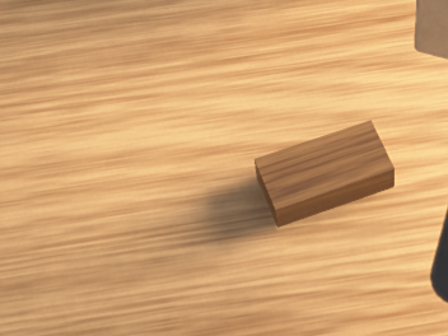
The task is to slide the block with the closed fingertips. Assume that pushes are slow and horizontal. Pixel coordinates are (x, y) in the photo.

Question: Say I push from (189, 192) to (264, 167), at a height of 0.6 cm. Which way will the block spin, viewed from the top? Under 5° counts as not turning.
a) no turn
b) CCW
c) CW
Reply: c
